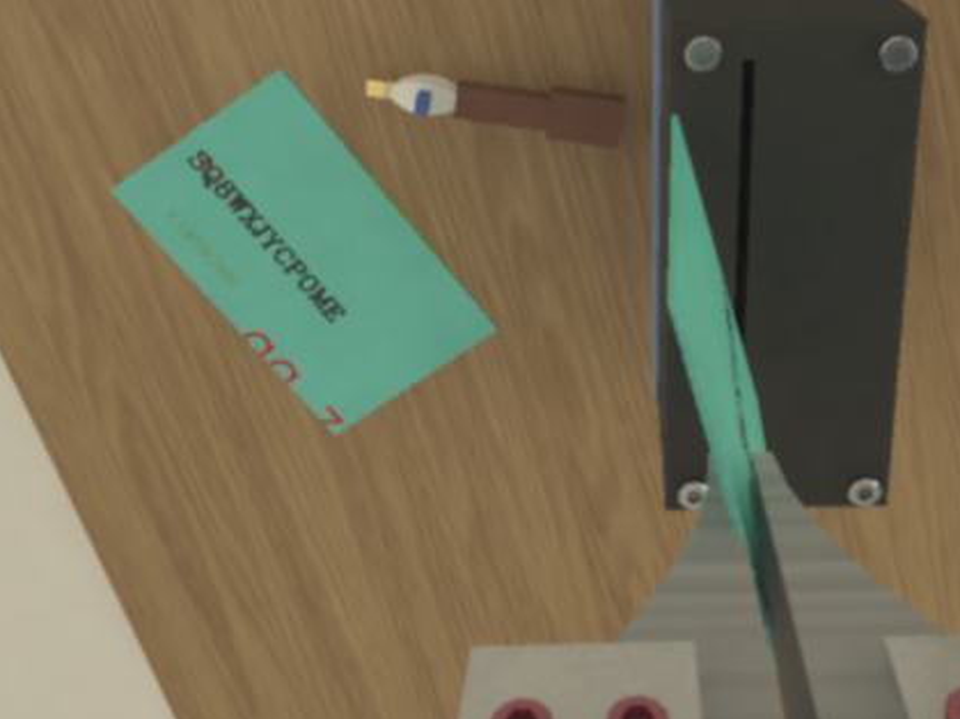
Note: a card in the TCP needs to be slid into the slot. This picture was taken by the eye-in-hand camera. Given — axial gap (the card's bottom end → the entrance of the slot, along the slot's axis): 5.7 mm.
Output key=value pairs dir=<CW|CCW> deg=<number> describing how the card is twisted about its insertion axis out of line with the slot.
dir=CCW deg=16
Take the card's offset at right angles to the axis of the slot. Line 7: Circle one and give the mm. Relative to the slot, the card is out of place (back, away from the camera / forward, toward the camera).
Back, away from the camera, 5.6 mm
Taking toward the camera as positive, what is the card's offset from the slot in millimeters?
-5.6 mm
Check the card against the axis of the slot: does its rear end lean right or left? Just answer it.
left
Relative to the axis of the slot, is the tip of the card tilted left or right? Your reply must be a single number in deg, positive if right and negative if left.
2
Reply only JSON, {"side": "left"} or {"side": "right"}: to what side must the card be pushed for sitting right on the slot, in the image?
{"side": "right"}
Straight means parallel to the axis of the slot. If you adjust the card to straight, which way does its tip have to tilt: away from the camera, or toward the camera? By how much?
Toward the camera, 7 degrees
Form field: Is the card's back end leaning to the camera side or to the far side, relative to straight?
The back end leans 7° to the camera side.
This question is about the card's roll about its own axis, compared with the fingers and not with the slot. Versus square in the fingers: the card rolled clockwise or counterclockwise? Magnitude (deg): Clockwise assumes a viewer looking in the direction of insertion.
counterclockwise, 16 degrees
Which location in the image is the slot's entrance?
(743, 209)
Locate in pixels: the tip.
(715, 260)
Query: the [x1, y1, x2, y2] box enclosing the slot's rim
[733, 61, 754, 345]
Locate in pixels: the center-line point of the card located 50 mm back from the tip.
(729, 391)
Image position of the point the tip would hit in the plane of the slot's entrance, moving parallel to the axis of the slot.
(712, 246)
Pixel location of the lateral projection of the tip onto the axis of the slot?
(747, 222)
